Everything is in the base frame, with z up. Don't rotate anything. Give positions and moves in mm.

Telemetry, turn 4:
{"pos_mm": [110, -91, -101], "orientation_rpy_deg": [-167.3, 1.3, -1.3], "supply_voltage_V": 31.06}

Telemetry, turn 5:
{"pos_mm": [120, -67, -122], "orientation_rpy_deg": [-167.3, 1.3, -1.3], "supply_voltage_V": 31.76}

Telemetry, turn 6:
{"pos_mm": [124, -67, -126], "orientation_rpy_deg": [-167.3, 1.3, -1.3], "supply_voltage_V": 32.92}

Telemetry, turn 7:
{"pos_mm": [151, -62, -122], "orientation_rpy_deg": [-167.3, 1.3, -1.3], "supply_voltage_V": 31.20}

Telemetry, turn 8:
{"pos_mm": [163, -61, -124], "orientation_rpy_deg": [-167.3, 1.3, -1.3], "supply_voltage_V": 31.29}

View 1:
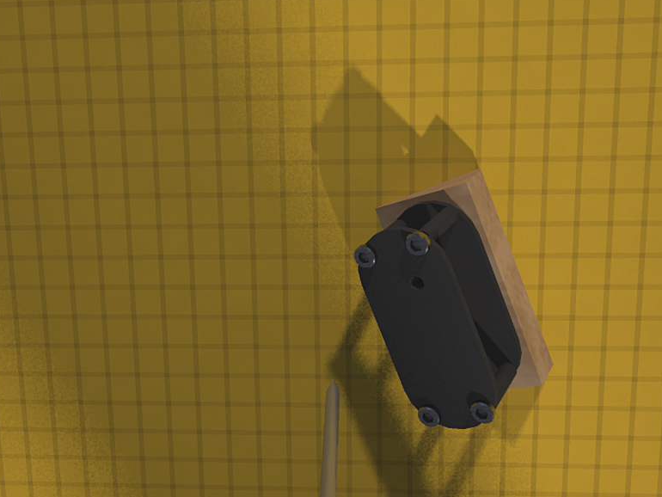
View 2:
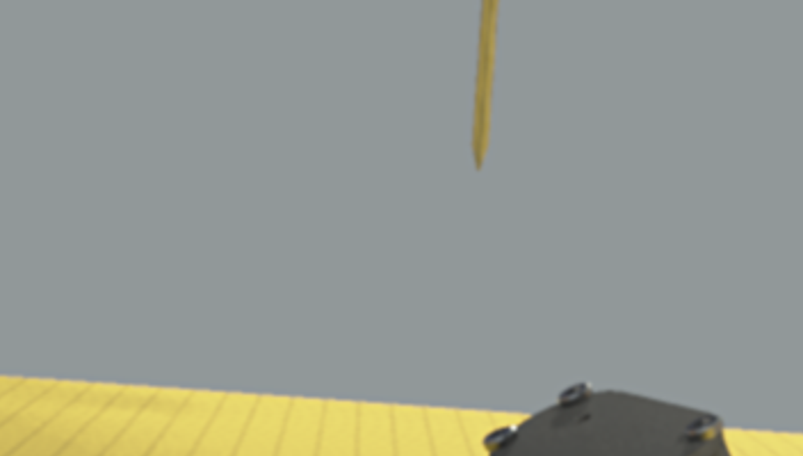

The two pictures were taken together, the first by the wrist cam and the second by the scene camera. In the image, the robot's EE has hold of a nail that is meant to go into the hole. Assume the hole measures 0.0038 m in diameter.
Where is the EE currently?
[163, -61, -124]
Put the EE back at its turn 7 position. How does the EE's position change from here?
[-12, -1, 2]
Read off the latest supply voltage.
31.29 V
